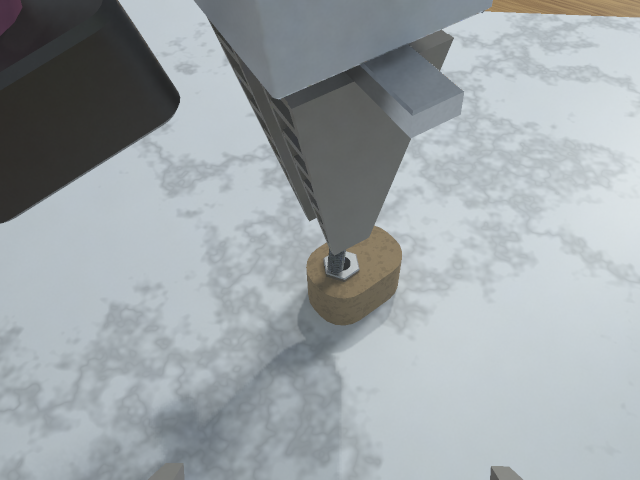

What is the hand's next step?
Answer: Swing the held fastener's top 4.7° left and 3.6° closer to the camera, pivoting on its tip. Shift the held fastener 2.2 mm right and 3.1 mm farther from the camera. Then guide it straight in.
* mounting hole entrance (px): [341, 263]
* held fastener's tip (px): [335, 267]
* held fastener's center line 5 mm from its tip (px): [336, 258]
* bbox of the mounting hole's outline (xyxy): [332, 255, 350, 270]
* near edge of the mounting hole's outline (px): [341, 270]
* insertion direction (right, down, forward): [0.02, 0.63, 0.78]
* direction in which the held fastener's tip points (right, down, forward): [-0.07, 0.67, 0.74]
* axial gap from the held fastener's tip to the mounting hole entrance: 1.6 mm
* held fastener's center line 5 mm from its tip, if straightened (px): [335, 259]
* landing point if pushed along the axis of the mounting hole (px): [335, 270]
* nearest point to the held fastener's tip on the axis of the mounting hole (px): [341, 260]
